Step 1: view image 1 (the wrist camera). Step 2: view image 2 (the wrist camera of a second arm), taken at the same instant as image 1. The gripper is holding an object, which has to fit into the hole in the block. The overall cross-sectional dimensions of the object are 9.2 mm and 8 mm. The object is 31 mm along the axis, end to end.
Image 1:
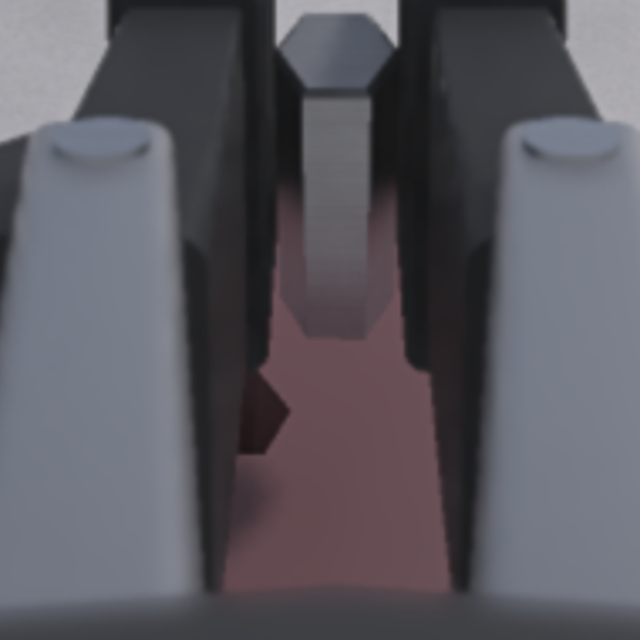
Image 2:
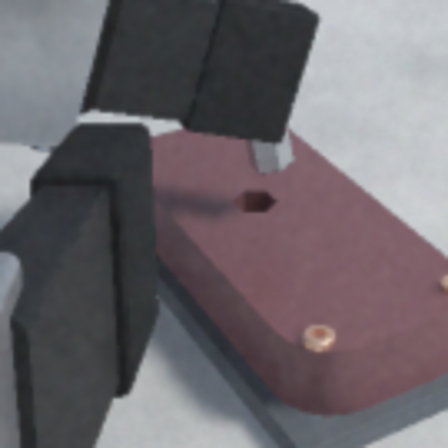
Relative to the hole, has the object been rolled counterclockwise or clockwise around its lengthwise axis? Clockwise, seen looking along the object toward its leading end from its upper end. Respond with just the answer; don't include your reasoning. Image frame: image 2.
Clockwise
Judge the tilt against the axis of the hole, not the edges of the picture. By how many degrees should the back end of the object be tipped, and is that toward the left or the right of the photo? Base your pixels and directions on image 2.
10°, toward the right.
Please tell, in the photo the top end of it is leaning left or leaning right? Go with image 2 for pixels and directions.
left
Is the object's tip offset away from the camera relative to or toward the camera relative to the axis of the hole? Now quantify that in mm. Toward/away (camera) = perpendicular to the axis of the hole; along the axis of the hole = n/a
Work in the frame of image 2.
Toward, 6.9 mm
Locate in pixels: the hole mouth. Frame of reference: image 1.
x=232, y=412
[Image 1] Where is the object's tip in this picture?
x=336, y=300
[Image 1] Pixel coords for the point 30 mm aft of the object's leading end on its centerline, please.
x=336, y=54
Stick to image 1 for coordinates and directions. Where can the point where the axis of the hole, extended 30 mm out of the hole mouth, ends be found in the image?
x=249, y=149
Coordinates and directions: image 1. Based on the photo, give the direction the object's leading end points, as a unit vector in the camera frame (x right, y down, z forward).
[0.00, 0.72, 0.70]
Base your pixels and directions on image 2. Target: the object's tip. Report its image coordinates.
x=272, y=164
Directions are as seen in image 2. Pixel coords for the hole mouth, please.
x=254, y=201
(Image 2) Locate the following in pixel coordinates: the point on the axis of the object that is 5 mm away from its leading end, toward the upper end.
x=268, y=143
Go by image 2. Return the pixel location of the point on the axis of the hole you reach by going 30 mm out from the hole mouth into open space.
x=253, y=78
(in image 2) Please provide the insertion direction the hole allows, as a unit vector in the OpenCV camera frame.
[-0.02, 0.88, 0.47]
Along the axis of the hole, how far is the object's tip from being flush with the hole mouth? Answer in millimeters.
13.4 mm
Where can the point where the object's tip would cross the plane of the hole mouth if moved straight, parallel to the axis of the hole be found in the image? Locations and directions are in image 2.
x=272, y=217
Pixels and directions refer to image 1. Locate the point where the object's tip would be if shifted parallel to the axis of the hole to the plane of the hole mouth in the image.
x=324, y=409
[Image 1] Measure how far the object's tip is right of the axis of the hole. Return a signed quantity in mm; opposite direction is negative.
7.8
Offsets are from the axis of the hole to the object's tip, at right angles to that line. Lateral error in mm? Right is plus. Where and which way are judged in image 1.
7.8 mm
